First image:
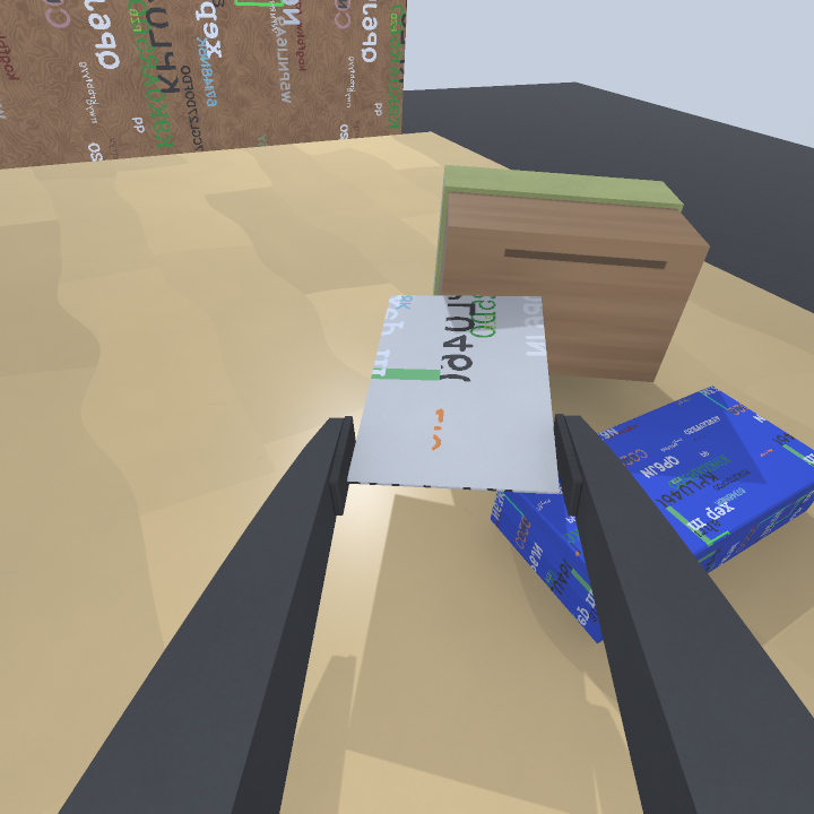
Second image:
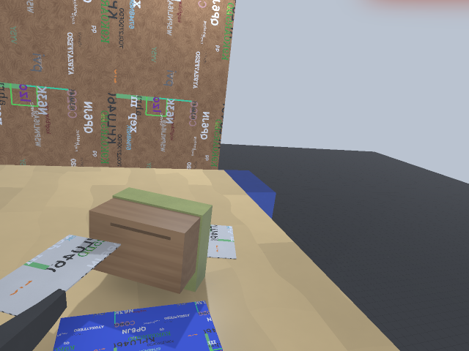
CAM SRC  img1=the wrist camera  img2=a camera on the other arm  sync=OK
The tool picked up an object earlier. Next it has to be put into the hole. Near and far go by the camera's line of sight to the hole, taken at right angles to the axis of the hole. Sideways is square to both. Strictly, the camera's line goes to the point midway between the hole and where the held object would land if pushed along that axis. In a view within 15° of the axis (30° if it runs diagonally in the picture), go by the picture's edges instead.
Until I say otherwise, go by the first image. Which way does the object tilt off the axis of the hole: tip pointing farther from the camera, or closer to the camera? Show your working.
Tip at (464, 296)
50 mm back along its center line: (457, 391)
If it were straight, that would be at (468, 377)
The difference has a component of 11.4 px farther from the camera
At about 2.76 px/mm, that's 11.4 / 2.76 = 4.1 mm
Its rear end leans asin(4.1 / 50) = 5° that way, so its tip points closer to the camera
=> Closer

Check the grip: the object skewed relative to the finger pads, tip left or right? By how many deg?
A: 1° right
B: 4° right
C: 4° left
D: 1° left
B

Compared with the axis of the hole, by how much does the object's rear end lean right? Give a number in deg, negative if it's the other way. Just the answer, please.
-5

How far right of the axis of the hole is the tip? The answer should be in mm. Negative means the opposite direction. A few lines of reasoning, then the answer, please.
Tip at (464, 296), hole at (585, 259)
Gap along the axis ≈ 3.6 mm
Pushed straight in, it lands at (464, 291)
Its miss has a component of 125.1 px left
Scale that way ≈ 2.9 px/mm
Offset = 125.1 / 2.9 = 43.1 mm
=> -43.1

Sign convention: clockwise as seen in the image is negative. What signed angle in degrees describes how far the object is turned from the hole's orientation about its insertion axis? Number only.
6

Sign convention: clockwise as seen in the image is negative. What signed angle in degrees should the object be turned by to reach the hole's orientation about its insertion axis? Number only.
-6
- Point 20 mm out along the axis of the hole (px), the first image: (596, 286)
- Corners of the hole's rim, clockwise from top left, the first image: (505, 249), (667, 262), (664, 269), (504, 257)
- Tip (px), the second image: (94, 239)
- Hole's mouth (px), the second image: (139, 231)
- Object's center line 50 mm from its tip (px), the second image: (46, 275)
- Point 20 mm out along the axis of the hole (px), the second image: (125, 242)
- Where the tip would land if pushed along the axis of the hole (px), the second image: (97, 237)
